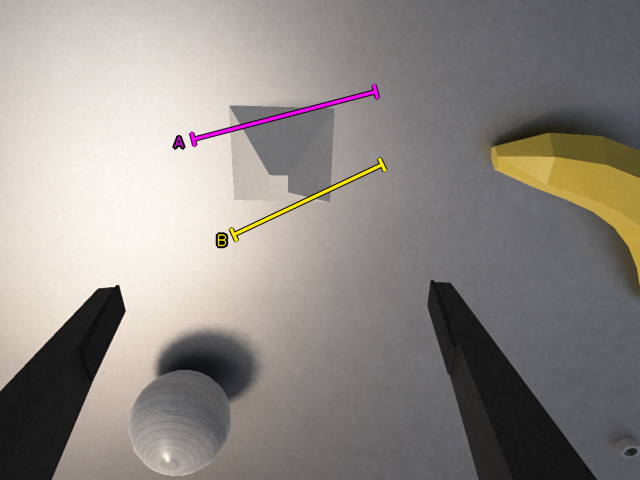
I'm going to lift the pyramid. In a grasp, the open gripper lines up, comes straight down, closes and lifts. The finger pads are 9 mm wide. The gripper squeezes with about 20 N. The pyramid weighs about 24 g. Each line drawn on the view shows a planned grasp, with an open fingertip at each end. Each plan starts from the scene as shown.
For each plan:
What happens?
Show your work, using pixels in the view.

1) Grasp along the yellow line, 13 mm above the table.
Open fingertips: [233, 234] and [382, 164]
Way in: clear.
The fingers overlap it by 5 mm from their tips.
They meet a corner or a slope.
That's too steep for friction to hold.
Answer: It slips out of the fingers as they lift.

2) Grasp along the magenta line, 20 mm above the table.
Open fingertips: [193, 139] and [375, 91]
Way in: clear.
Between the pads: nothing. They close 8 mm to the side of it.
Answer: The fingers miss it, and close on air.
